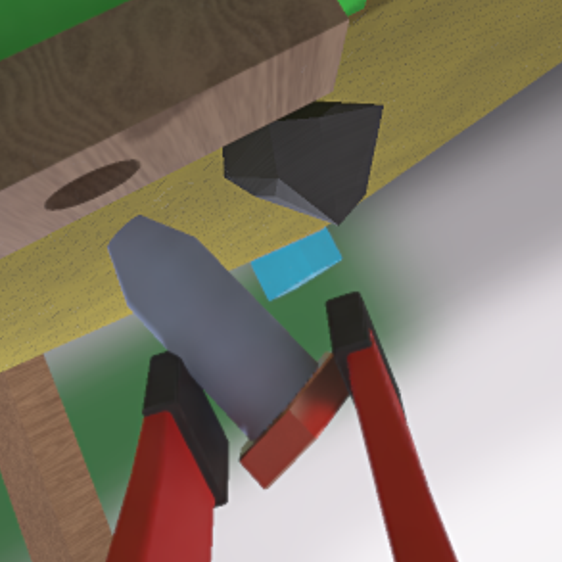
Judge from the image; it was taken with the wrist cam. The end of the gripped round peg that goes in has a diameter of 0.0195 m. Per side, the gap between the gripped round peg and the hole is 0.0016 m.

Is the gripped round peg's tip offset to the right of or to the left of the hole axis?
right

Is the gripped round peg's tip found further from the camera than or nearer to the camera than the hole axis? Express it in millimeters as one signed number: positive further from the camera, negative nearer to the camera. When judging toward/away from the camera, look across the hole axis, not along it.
-1.8

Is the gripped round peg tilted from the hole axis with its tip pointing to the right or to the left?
left

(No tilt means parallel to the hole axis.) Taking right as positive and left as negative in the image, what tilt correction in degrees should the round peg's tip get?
19°
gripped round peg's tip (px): (124, 231)
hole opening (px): (93, 185)
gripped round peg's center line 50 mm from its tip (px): (296, 413)
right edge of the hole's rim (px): (141, 163)
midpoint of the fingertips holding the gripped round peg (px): (275, 374)
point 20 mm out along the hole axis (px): (130, 270)
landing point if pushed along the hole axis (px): (101, 179)
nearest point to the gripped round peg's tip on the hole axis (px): (116, 237)
